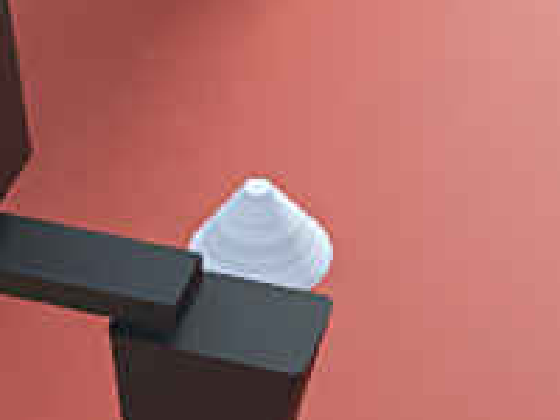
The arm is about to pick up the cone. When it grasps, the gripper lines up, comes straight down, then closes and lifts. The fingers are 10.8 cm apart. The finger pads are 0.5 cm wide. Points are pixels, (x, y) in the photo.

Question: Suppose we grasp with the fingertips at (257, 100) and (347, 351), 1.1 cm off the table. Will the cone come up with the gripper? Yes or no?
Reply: No
